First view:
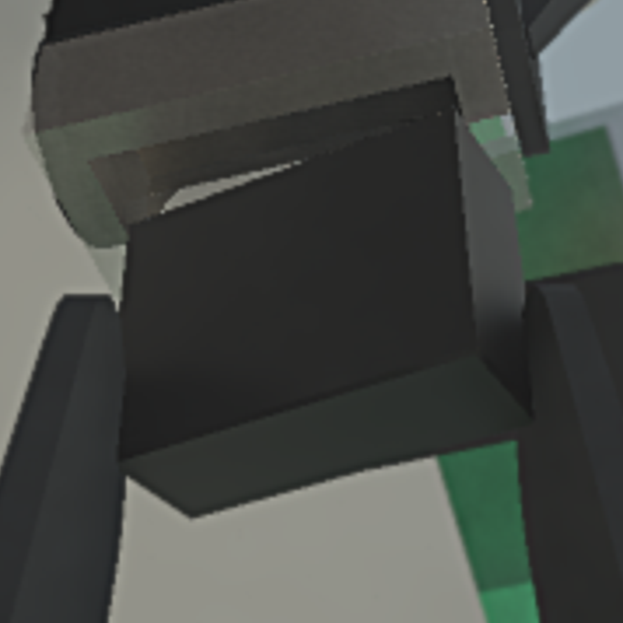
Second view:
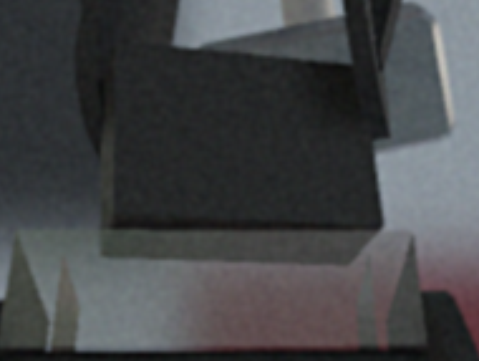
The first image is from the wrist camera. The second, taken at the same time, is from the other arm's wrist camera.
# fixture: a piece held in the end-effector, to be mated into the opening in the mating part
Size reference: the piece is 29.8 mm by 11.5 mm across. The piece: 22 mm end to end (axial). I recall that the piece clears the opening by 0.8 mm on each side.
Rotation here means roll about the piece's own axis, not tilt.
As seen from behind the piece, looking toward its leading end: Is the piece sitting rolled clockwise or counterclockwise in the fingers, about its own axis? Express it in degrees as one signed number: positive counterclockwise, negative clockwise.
29

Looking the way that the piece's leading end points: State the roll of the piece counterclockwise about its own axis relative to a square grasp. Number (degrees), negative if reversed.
29

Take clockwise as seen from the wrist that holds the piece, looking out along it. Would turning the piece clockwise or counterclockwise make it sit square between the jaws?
Clockwise

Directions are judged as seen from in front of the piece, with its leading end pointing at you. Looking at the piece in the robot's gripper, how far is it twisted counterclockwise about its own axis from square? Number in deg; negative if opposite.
-29
